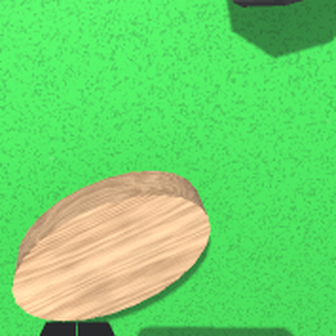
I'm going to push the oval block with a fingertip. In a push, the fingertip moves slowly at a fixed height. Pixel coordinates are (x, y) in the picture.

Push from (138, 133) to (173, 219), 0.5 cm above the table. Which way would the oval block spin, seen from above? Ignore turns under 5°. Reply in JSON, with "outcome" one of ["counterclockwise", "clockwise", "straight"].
{"outcome": "clockwise"}
